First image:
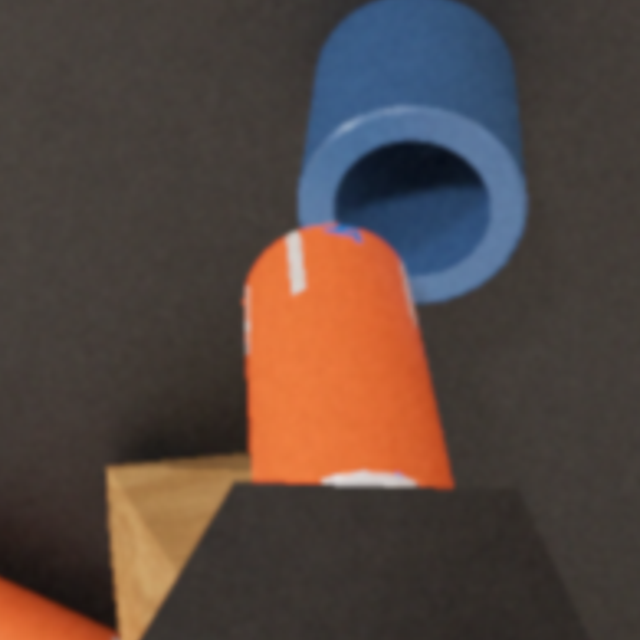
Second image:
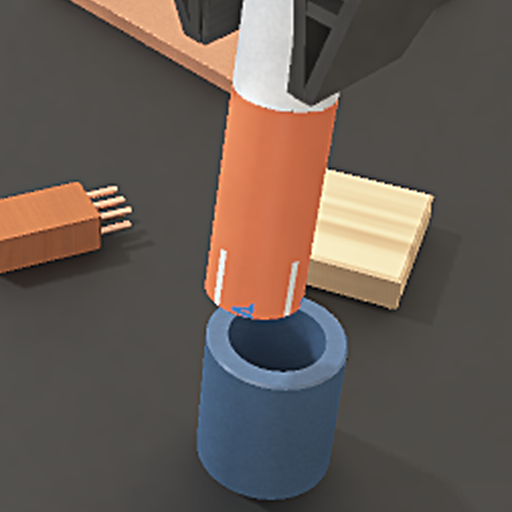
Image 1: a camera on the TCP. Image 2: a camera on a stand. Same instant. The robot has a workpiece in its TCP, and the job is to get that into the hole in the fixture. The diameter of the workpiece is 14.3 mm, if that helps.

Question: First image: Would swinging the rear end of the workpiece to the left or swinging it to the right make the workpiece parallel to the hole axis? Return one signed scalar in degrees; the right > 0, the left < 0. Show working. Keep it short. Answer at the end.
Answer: Tip at (327,295)
20 mm back along its center line: (345,437)
If it were straight, that would be at (310,451)
The difference has a component of 34.1 px to the right
At about 13.16 px/mm, that's 34.1 / 13.16 = 2.6 mm
Its rear end leans asin(2.6 / 20) = 7° that way, so its tip points to the left
Answer: -7
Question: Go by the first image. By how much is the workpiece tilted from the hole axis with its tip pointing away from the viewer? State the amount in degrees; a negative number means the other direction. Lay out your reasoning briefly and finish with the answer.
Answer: If it were straight, the workpiece would be seen about 35° from end-on
It's seen about 32° from end-on
Its rear end leans 35 - 32 = 3° toward the viewer, so its tip points away from the viewer
Answer: 3
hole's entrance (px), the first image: (412,209)
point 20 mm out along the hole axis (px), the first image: (408,339)
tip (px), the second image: (254,292)
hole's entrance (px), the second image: (277,336)
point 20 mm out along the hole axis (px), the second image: (289,237)
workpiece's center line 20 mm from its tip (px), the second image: (272,174)
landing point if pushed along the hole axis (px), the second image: (246,359)
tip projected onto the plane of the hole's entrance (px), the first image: (336,210)
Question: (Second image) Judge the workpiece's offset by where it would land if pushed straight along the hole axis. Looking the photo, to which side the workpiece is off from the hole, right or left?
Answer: Left
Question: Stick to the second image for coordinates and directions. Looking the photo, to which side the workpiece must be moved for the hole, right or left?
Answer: Right
